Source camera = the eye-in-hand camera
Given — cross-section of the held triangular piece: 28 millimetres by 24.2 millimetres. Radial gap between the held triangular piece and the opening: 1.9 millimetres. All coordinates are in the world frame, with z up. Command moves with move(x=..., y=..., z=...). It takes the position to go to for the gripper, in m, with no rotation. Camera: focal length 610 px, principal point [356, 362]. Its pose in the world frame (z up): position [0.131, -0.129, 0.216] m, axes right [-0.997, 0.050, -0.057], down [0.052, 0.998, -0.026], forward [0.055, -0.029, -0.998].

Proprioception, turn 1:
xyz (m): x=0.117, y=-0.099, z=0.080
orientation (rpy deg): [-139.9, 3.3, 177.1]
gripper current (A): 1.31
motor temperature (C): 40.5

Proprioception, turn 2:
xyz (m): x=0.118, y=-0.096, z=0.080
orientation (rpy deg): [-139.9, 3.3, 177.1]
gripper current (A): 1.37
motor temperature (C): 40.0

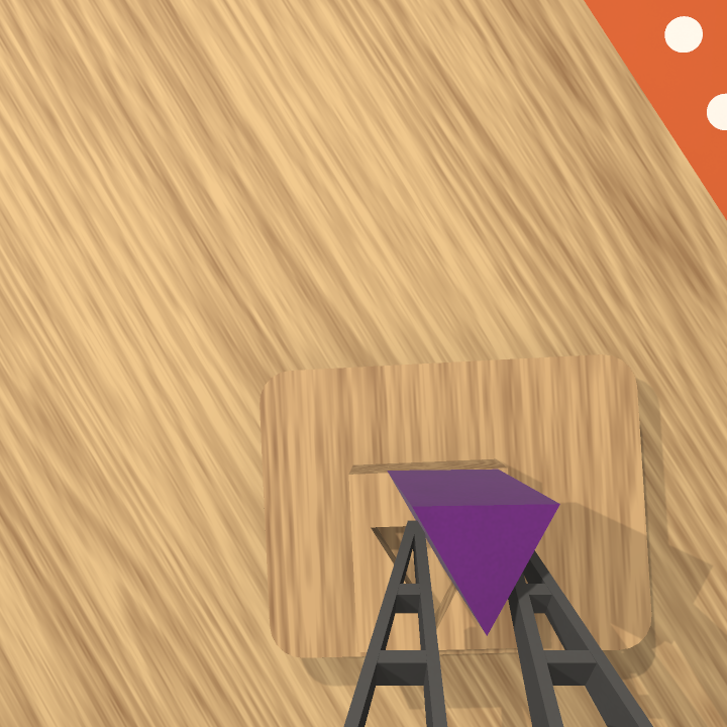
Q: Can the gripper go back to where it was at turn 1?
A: move(x=0.117, y=-0.099, z=0.080)
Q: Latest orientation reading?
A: [-139.9, 3.3, 177.1]
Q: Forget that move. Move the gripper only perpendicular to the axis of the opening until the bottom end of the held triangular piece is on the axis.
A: move(x=0.120, y=-0.075, z=0.080)
